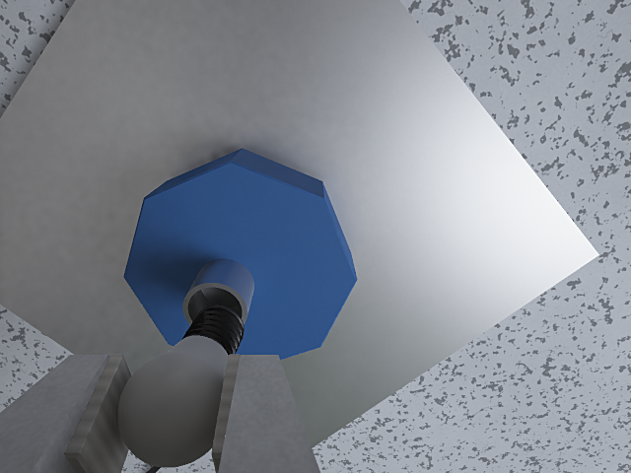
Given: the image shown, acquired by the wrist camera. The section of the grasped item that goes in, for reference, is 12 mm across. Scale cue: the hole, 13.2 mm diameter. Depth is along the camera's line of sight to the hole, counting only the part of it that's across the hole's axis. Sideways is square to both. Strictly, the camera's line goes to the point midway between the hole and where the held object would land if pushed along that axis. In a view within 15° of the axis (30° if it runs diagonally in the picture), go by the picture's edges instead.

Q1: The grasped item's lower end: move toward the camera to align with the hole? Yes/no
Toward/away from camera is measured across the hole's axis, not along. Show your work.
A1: Leading end at (221,325), hole at (215,311)
Gap along the axis ≈ 3.4 mm
Pushed straight in, it lands at (224,316)
Its miss has a component of 2.5 px away from the camera
Scale that way ≈ 3.42 px/mm
Offset = 2.5 / 3.42 = 0.7 mm
Answer: Yes

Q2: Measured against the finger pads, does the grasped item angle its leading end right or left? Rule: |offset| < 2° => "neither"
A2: Right

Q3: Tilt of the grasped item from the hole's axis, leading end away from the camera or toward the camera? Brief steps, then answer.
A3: If it were straight, the grasped item would be seen about 37° from end-on
It's seen about 41° from end-on
Its tail end leans 41 - 37 = 4° away from the camera, so its leading end points toward the camera
Answer: Toward

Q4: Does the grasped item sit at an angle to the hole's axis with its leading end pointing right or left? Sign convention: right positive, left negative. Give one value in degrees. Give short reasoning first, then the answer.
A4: Leading end at (221,325)
30 mm back along its center line: (162,431)
If it were straight, that would be at (183,431)
The difference has a component of 19.4 px left
At about 6.07 px/mm, that's 19.4 / 6.07 = 3.2 mm
Its tail end leans asin(3.2 / 30) = 6° that way, so its leading end points right
Answer: 6

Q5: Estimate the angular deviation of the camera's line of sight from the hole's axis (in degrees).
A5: 36

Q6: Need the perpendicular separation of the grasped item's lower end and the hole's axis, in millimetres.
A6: 2.6
